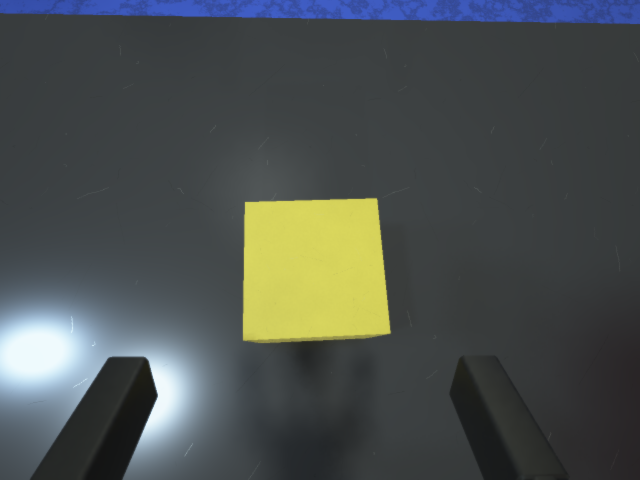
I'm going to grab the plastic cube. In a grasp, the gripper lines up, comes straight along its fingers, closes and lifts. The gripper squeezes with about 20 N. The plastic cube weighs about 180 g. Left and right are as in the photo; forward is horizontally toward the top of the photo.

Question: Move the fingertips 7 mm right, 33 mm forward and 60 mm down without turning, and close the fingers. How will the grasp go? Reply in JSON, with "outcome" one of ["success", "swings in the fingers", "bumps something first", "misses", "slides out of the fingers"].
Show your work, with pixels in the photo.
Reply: Open fingertips: (231, 289) and (408, 290)
Their height above the table: 40 mm
Way in: clear.
The fingers overlap it by 29 mm from their tips.
Width at the pads: 58 mm
Once gripped, the pads press on it head-on.
Weight: about 180 g
Center of mass: (313, 278)
The pads can hold that.
Answer: {"outcome": "success"}

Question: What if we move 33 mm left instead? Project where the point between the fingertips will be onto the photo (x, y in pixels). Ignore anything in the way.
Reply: (183, 376)

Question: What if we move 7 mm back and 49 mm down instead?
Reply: (305, 385)

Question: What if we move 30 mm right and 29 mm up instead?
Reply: (456, 386)

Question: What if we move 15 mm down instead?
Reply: (305, 373)

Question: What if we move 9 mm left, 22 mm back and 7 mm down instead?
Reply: (273, 460)

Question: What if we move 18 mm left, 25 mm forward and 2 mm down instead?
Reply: (245, 285)
